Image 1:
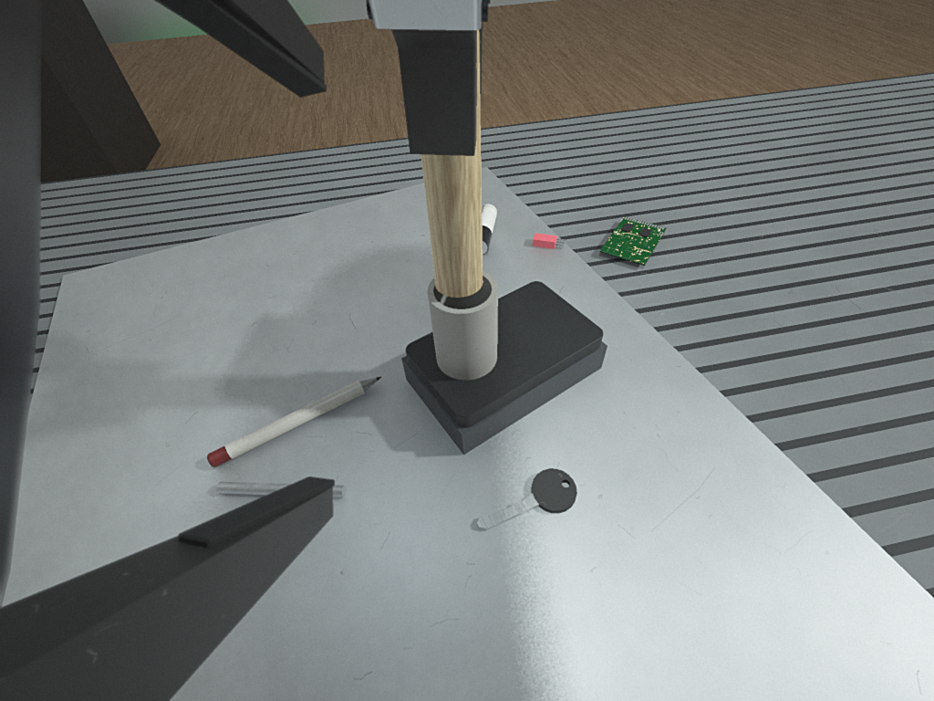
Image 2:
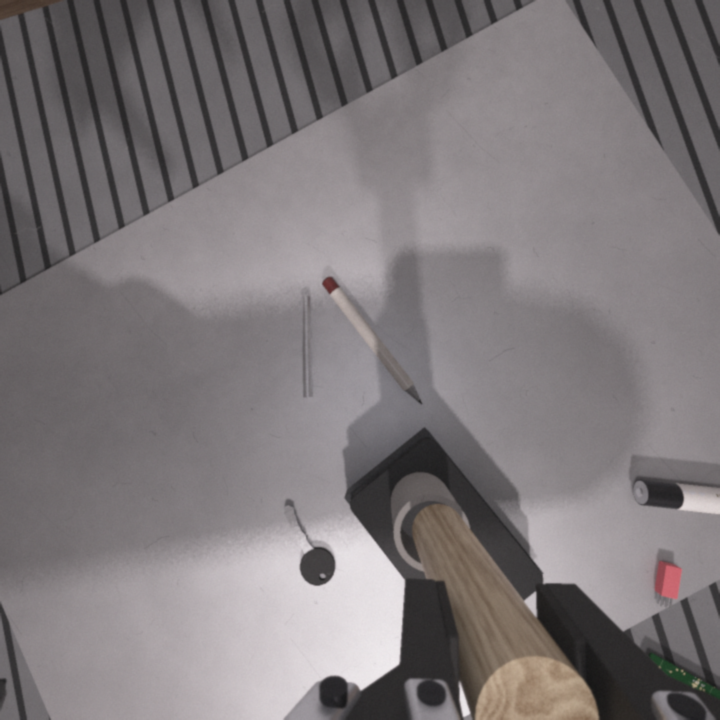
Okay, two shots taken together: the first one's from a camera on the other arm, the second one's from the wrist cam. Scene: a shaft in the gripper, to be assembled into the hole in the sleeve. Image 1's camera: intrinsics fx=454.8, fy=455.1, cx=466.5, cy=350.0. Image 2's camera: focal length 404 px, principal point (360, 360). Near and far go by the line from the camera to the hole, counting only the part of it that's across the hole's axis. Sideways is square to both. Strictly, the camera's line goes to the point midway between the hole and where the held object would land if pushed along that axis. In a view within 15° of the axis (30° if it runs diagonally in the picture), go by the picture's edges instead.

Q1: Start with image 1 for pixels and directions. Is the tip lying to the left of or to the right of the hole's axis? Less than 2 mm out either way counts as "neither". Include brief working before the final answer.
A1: Tip at (458, 282), hole at (462, 289)
Gap along the axis ≈ 2.2 mm
Pushed straight in, it lands at (459, 285)
Its miss has a component of 3.2 px left
Scale that way ≈ 2.2 px/mm
Offset = 3.2 / 2.2 = 1.5 mm
Answer: neither

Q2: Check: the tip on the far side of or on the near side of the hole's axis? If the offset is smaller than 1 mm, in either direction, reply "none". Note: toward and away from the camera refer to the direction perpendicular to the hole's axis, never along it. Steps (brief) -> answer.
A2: Image 1: tip at (458, 282), hole at (462, 289)
Image 2: tip at (438, 530), hole at (431, 533)
Let g be the gap along the axis, d the offset away from image 1's camera, and s the offset to the right in image 1
s ≈ -1.5 mm
In image 1 it looks 3.4 mm out along the axis: 0.76 g + 0.65 d = 3.4
In image 2 it looks 2.9 mm across the axis (right is positive): 0.98 d - 0.21 s = 2.9
Solving: g = 2.2 mm, d = 2.6 mm
Answer: far side

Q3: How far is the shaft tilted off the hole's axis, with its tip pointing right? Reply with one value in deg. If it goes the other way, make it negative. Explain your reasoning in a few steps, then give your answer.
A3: Tip at (458, 282)
50 mm back along its center line: (452, 175)
If it were straight, that would be at (451, 177)
The difference has a component of 0.9 px right
At about 2.68 px/mm, that's 0.9 / 2.68 = 0.3 mm
Its back end leans asin(0.3 / 50) = 0° that way
Answer: 0

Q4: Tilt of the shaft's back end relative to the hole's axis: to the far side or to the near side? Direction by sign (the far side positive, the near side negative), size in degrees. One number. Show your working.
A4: If it were straight, the shaft would be seen about 50° from end-on
It's seen about 53° from end-on
Its back end leans 53 - 50 = 3° to the far side, so its tip points to the near side
Answer: 3
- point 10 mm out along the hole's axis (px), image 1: (461, 271)
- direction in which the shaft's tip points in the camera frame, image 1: [0.04, 0.69, 0.72]
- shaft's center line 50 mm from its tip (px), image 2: (469, 590)
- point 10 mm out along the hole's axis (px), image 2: (435, 542)
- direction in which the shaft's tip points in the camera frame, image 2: [0.01, 0.07, 1.00]
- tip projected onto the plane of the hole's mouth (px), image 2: (437, 529)

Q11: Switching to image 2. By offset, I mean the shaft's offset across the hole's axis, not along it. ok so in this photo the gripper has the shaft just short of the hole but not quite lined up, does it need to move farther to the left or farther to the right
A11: farther to the left

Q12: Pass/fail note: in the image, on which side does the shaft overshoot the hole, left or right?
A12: Right
